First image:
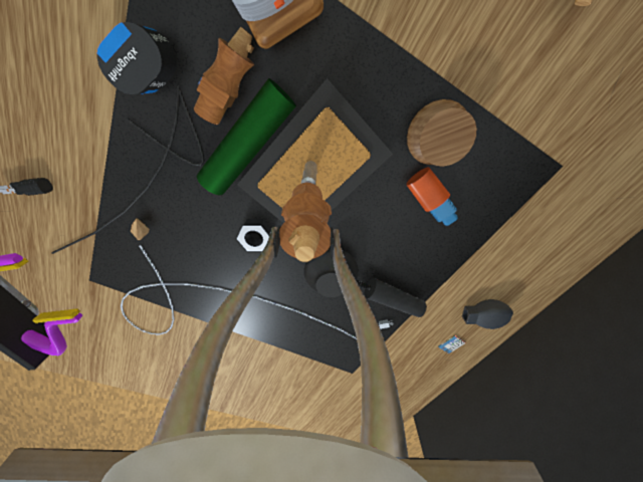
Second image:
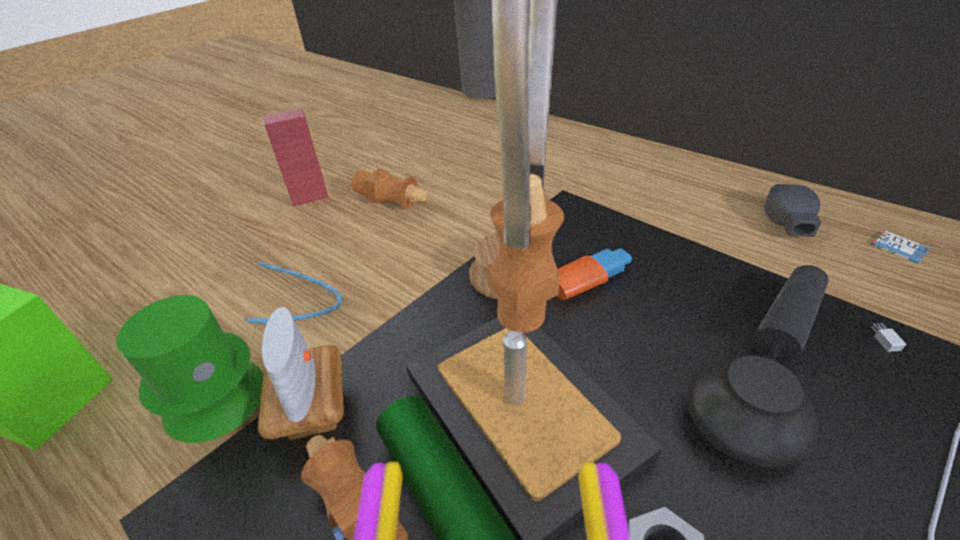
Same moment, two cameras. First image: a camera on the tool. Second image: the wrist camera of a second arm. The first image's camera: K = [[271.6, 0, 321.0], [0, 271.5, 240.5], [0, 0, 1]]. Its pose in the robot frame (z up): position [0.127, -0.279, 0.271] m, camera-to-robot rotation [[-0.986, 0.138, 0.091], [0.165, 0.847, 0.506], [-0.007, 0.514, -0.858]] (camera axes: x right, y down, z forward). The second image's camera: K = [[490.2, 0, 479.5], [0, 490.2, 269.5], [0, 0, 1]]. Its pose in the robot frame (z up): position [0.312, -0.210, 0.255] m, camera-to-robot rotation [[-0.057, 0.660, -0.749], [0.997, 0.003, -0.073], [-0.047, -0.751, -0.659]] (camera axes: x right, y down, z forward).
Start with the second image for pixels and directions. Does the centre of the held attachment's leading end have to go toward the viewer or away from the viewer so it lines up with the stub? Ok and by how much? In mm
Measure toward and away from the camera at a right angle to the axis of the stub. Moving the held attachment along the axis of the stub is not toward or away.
away, 0.5 mm
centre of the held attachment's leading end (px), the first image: (307,196)
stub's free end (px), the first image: (308,185)
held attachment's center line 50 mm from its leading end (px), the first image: (305,231)
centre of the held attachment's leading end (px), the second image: (520,315)
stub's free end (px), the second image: (514,336)
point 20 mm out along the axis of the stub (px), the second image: (514,308)
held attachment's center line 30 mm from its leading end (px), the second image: (523,266)
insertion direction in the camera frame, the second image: [0.05, 0.75, 0.66]
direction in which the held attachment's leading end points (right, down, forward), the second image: [0.01, 0.77, 0.64]
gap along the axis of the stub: 15.7 mm
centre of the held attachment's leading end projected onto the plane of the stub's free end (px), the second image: (520,337)
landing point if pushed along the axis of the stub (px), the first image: (308,189)
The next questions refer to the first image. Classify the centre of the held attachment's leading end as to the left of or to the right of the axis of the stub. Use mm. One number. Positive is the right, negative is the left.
0.4
